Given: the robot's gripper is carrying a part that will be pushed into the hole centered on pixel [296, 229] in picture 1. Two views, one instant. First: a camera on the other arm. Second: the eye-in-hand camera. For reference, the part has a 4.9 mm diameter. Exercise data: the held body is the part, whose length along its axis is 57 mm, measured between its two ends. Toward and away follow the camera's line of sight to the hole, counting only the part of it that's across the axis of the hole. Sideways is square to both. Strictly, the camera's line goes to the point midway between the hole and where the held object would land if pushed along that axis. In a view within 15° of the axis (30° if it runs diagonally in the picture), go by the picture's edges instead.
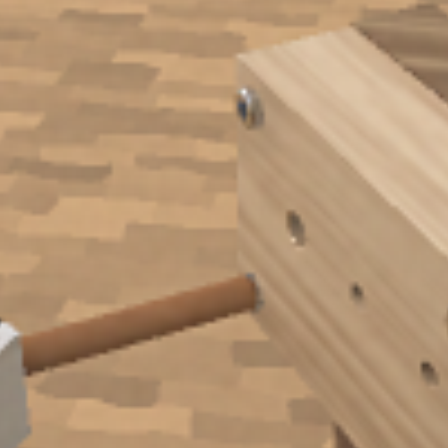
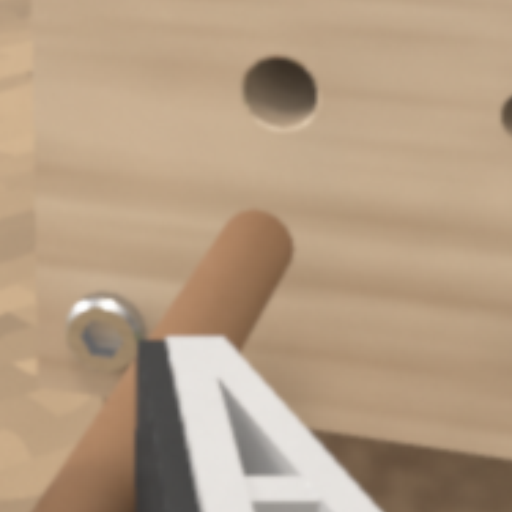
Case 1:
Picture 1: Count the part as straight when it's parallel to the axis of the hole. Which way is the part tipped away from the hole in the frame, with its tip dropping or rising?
dropping
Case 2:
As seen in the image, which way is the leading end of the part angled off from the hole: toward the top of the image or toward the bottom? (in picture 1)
bottom
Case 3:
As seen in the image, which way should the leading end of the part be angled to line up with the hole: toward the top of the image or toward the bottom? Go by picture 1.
top
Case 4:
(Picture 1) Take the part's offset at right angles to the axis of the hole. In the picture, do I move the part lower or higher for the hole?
Move it higher in the picture.
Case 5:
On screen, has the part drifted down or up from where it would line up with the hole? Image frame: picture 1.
Down
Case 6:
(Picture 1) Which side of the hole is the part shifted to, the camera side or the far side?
The far side, 5.2 mm.
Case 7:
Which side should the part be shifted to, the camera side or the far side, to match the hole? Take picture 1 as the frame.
The camera side, 5.2 mm.
